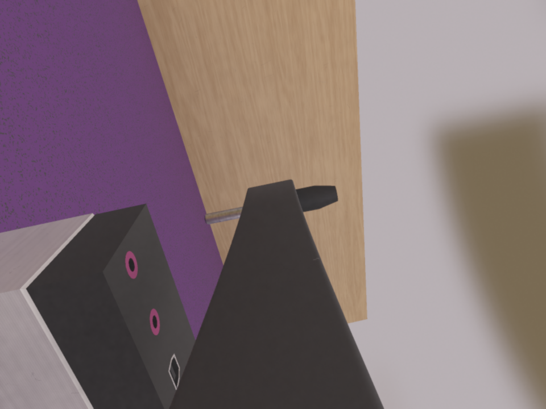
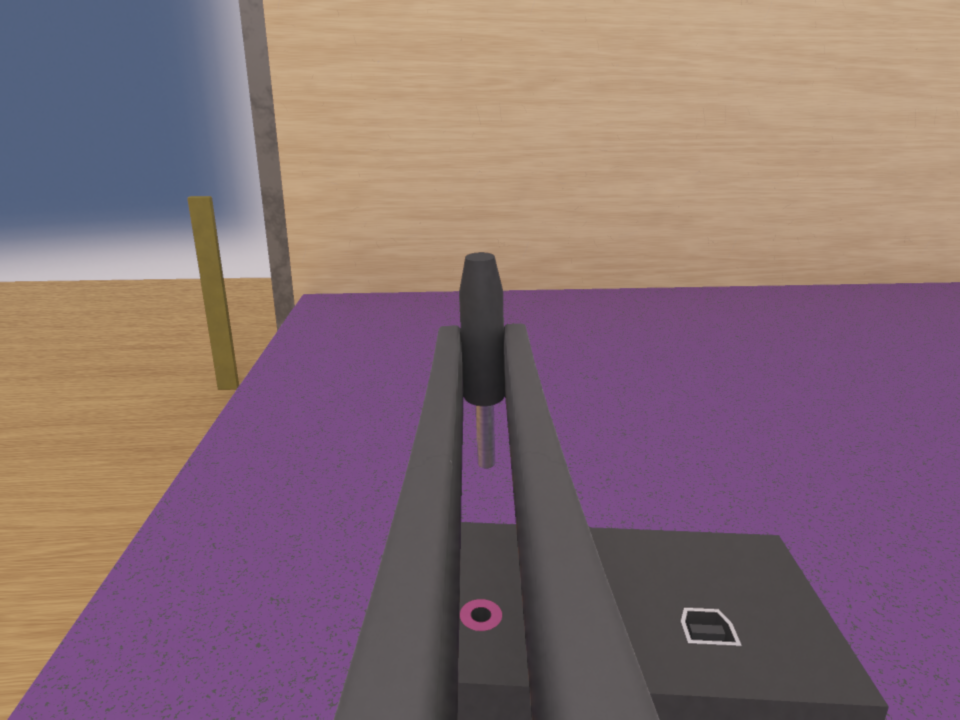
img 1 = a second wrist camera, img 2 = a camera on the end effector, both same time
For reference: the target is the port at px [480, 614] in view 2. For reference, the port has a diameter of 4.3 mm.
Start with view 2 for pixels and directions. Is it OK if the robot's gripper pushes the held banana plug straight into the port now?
Not yet. Swing the held banana plug's rear end 2 degrees to the right and 6 degrees away from the viewer, pivoting on its tip. Move the held banana plug 0.09 cm to the left and 2.24 cm toward the viewer. Then slide it straight in.
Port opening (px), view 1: (131, 264)
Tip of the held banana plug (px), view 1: (205, 219)
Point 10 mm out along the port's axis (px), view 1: (163, 257)
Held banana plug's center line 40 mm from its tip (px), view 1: (313, 198)
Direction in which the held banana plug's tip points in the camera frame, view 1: [-0.98, 0.20, 0.09]
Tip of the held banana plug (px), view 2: (486, 465)
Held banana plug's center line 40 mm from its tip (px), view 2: (481, 298)
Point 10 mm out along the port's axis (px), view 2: (481, 574)
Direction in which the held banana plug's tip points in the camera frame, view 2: [0.03, 0.89, 0.45]
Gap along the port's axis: 2.14 cm
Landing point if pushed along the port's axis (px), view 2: (485, 544)
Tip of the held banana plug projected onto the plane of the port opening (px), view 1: (148, 231)
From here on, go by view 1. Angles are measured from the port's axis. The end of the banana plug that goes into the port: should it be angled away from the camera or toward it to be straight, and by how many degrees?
Toward the camera, 7°
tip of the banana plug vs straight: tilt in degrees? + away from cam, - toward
+7°
